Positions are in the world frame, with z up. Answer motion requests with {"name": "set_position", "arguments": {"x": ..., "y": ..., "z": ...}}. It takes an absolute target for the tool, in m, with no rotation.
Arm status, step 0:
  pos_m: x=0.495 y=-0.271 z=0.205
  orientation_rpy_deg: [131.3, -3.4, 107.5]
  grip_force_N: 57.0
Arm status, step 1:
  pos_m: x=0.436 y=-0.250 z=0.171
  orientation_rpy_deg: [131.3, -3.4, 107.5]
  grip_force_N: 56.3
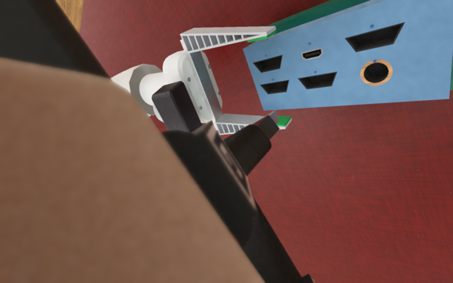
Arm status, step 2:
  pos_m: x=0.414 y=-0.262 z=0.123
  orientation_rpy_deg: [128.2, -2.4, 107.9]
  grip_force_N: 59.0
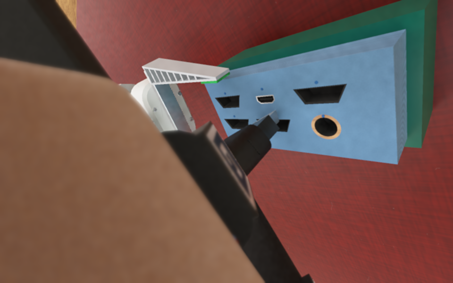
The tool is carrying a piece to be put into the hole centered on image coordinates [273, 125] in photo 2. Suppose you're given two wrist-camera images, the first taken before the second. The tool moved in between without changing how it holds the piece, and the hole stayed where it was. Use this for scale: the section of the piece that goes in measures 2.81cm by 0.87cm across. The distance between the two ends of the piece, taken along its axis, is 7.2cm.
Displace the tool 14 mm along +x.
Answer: {"name": "set_position", "arguments": {"x": 0.428, "y": -0.262, "z": 0.123}}
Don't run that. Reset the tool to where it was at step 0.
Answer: {"name": "set_position", "arguments": {"x": 0.495, "y": -0.271, "z": 0.205}}
